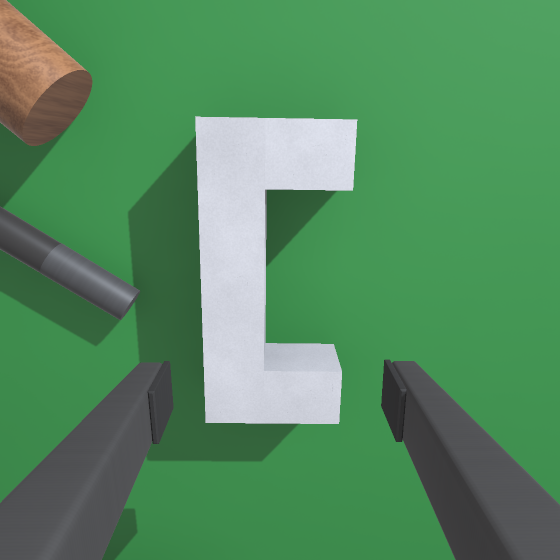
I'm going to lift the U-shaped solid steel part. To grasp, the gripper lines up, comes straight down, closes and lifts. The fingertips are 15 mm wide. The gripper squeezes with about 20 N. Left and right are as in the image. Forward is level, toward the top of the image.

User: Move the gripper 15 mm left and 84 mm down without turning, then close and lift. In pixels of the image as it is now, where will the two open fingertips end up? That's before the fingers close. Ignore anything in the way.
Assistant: [180, 294] and [309, 293]

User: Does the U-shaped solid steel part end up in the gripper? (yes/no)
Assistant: yes
